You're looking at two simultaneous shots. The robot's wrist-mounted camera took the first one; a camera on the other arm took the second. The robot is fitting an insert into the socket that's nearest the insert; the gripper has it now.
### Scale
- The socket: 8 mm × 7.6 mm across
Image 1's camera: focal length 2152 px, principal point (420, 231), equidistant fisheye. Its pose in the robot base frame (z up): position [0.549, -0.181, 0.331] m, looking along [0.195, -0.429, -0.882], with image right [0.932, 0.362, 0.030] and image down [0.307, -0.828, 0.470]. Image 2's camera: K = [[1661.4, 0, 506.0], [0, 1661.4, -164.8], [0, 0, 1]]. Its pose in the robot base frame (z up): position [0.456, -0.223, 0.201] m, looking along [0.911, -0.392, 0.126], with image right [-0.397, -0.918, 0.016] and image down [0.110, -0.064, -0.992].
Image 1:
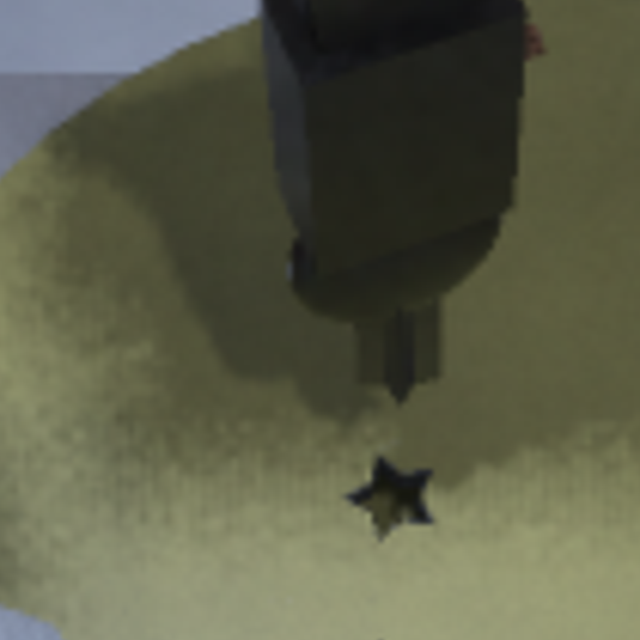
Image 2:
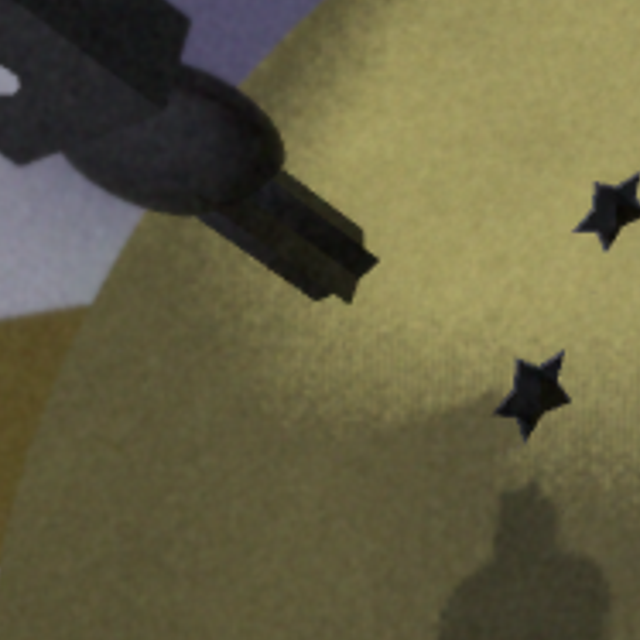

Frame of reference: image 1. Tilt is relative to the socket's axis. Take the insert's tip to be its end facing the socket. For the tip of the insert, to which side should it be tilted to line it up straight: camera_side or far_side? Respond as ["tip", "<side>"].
["tip", "far_side"]

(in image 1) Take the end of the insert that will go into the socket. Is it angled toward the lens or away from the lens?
Toward the lens

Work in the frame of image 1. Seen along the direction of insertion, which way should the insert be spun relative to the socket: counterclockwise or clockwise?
It should be spun clockwise.

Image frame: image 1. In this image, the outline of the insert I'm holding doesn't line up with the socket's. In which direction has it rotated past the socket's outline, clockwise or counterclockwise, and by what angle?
Counterclockwise, 21.2°.

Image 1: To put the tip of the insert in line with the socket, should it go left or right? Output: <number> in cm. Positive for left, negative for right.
0.00

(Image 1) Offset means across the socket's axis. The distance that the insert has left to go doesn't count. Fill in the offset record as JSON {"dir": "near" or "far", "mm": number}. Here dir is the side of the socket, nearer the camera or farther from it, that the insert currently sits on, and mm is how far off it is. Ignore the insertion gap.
{"dir": "far", "mm": 1.6}

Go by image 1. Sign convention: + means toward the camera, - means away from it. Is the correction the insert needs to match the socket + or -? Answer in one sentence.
The correction is +.

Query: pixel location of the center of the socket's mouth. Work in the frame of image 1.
(393, 497)

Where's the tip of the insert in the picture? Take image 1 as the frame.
(398, 370)

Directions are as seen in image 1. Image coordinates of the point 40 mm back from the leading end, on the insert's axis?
(394, 91)

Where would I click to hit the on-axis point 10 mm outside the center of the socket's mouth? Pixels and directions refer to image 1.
(394, 454)

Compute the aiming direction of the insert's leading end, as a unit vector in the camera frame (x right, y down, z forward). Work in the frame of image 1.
[0.00, 0.50, 0.86]

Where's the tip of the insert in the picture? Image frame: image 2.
(347, 271)

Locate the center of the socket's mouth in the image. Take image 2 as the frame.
(533, 393)

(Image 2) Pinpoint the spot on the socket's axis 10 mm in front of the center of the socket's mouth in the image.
(463, 337)

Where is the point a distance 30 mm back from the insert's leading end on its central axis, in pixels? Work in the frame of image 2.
(70, 69)

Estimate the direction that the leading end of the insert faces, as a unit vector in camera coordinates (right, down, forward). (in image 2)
[0.59, 0.61, 0.54]

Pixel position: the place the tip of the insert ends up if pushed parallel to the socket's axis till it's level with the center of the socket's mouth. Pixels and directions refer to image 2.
(525, 410)

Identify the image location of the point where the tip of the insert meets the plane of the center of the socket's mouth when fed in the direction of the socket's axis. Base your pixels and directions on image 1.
(394, 481)
